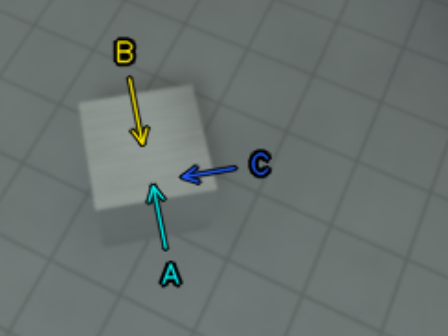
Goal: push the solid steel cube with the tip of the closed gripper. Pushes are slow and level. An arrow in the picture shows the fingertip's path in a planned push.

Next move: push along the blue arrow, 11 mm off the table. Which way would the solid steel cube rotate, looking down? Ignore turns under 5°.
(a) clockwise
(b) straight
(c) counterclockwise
b
